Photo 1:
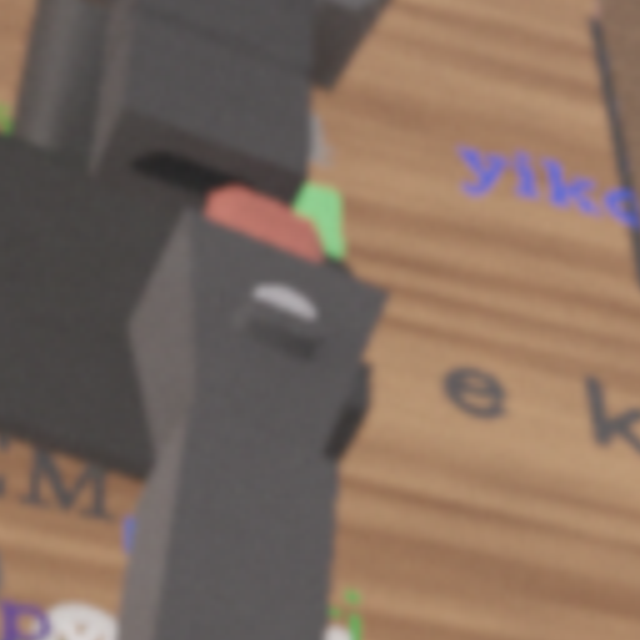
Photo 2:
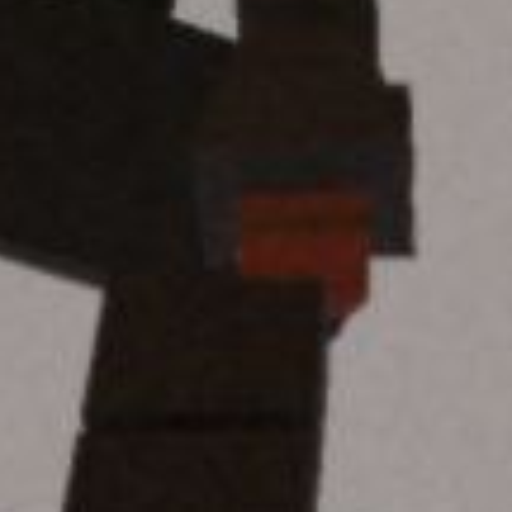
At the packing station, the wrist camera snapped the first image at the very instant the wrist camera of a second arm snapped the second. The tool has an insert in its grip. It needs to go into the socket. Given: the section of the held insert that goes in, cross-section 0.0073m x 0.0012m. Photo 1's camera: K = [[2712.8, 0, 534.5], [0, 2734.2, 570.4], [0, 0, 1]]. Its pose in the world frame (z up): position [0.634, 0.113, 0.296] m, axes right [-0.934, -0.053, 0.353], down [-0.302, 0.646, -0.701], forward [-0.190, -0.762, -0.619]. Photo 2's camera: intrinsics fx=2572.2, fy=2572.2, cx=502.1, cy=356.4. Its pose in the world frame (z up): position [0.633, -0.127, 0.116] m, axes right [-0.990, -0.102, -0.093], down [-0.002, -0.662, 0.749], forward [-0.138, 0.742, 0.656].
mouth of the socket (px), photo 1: (200, 179)
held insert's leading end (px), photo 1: (271, 210)
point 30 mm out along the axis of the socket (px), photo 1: (175, 510)
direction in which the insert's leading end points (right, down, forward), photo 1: [-0.01, -0.65, 0.76]
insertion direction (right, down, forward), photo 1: [-0.05, -0.66, 0.75]
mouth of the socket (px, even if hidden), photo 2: (219, 318)
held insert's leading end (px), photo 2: (303, 312)
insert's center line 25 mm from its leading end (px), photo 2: (308, 53)
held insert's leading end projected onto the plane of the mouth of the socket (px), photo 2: (302, 322)
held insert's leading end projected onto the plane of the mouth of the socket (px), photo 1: (272, 202)
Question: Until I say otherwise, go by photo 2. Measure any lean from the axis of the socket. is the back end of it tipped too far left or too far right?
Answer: left
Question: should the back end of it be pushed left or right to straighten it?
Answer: right
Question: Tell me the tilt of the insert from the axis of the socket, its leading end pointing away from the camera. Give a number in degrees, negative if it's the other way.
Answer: 0
